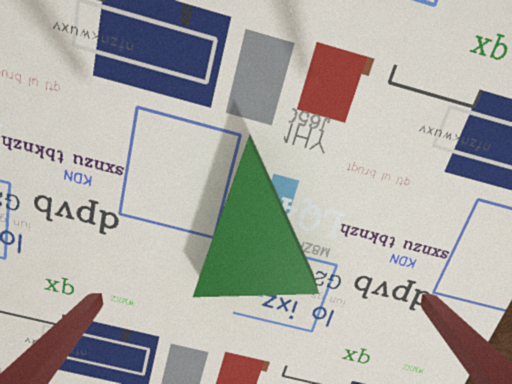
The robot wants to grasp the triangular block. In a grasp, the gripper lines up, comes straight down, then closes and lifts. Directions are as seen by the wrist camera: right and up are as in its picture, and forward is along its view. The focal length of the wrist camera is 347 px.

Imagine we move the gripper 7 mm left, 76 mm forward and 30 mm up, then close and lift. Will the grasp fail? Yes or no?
No
